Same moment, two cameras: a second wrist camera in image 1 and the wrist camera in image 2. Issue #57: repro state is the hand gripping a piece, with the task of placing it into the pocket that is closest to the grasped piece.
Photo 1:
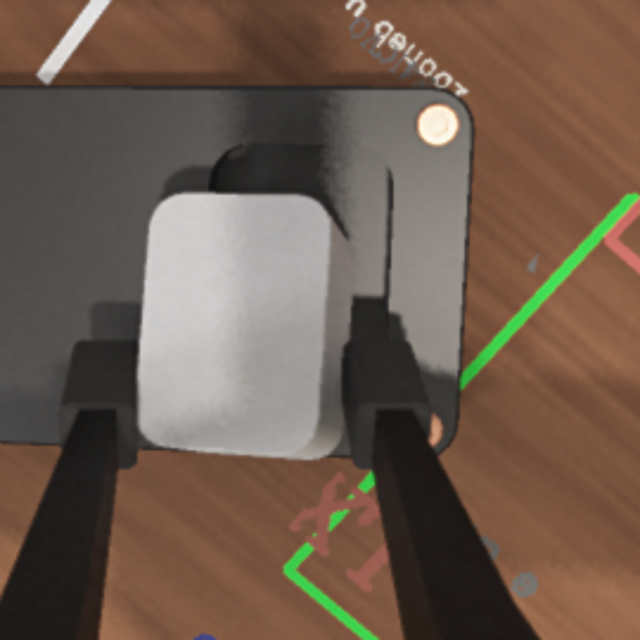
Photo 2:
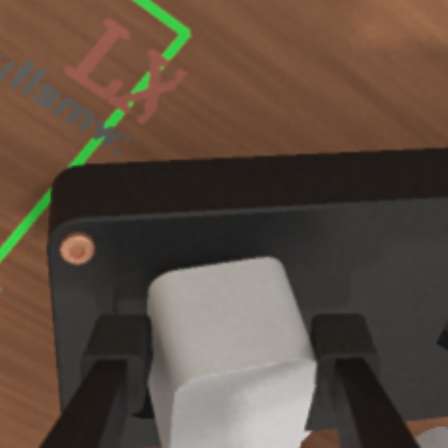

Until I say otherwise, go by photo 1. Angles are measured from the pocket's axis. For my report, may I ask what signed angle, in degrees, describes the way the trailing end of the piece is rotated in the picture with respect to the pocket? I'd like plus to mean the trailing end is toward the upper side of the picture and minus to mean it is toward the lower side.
+17°
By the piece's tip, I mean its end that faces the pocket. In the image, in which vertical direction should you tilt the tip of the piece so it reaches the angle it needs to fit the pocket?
Up
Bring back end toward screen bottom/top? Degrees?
Toward screen bottom, 17°
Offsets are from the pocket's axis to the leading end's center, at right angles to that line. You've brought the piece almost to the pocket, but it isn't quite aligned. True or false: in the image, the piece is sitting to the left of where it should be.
True
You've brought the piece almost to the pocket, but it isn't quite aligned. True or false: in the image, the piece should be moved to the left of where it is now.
False
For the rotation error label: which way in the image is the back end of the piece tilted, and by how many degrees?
Left, 7°
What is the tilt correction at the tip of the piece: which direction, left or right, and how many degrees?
Left, 7°
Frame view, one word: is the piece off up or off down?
down
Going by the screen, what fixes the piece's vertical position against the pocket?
Bring it higher
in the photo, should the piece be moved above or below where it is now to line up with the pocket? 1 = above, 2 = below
1
